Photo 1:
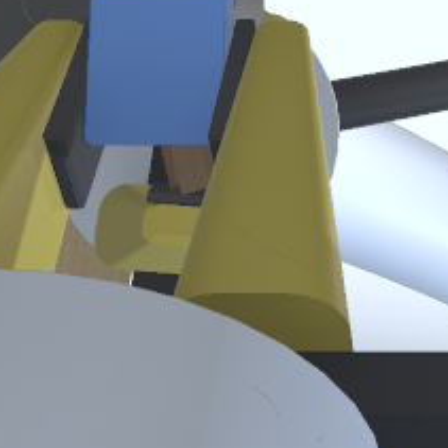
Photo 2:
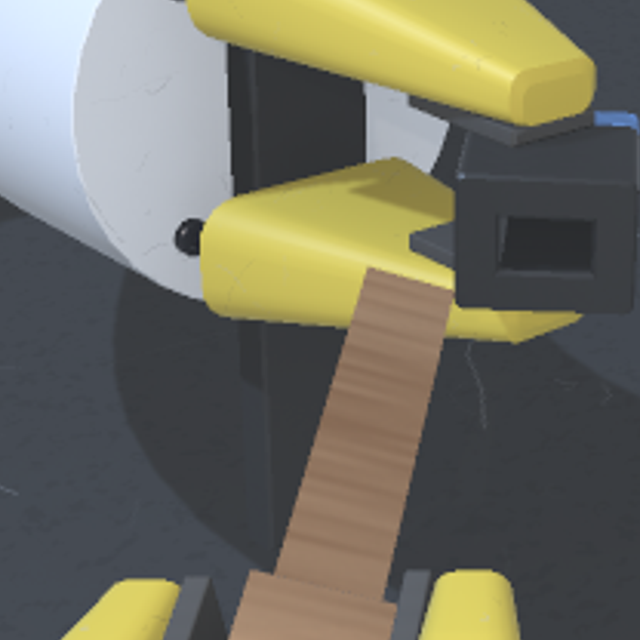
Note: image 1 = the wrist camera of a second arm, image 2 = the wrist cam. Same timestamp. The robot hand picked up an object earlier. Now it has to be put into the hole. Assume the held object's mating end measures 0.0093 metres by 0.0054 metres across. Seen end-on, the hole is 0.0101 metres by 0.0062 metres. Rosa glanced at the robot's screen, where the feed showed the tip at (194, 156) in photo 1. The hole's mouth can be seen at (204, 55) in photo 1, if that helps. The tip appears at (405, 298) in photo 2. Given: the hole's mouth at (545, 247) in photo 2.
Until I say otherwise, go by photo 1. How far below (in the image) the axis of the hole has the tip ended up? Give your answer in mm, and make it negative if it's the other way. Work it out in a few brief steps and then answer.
Tip at (194, 156), hole at (204, 55)
Gap along the axis ≈ 8.6 mm
Pushed straight in, it lands at (178, 162)
Its miss has a component of 107.5 px down in the image
Scale that way ≈ 7.57 px/mm
Offset = 107.5 / 7.57 = 14.2 mm
=> 14.2
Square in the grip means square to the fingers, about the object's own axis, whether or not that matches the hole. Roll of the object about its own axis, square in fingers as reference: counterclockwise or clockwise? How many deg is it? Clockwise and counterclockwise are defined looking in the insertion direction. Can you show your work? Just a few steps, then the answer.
Across its tip, its midline runs from (174, 162) to (213, 151)
Square in the fingers, that would run from (174, 154) to (213, 158)
So it's rolled about 22° clockwise
=> Clockwise, 22 degrees
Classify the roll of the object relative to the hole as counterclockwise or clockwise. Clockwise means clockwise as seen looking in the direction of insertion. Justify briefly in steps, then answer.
Across its tip, its midline runs from (174, 162) to (213, 151)
Matched to the hole, that would run from (174, 156) to (213, 156)
So it's rolled about 16° clockwise
=> Clockwise
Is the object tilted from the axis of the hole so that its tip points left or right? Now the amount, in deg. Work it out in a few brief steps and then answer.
Tip at (194, 156)
30 mm back along its center line: (197, 148)
If it were straight, that would be at (239, 139)
The difference has a component of 39.8 px left
At about 6.12 px/mm, that's 39.8 / 6.12 = 6.5 mm
Its tail end leans asin(6.5 / 30) = 13° that way, so its tip points right
=> Right, 13 degrees
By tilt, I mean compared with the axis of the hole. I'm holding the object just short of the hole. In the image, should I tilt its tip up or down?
Down
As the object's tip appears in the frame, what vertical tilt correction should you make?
Tip tilted down
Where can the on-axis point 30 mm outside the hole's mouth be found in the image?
(249, 52)
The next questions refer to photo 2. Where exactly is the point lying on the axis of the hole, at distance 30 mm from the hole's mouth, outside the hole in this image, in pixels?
(531, 367)
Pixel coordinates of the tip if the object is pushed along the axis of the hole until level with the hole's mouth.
(414, 266)
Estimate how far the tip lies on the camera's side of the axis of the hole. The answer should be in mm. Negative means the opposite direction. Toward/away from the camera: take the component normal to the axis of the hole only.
-5.3
